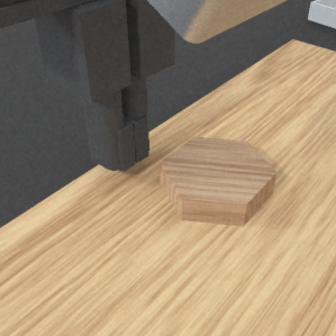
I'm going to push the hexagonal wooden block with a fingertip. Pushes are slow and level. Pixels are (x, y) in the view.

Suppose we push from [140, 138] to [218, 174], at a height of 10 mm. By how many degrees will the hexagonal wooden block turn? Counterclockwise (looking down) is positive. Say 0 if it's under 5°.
0
